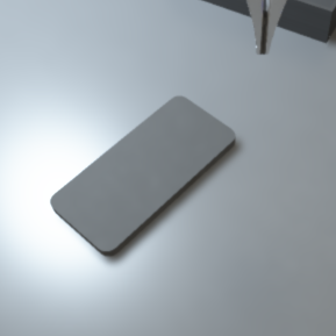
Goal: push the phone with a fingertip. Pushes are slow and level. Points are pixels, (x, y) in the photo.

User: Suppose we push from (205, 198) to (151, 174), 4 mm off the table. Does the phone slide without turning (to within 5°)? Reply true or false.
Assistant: true
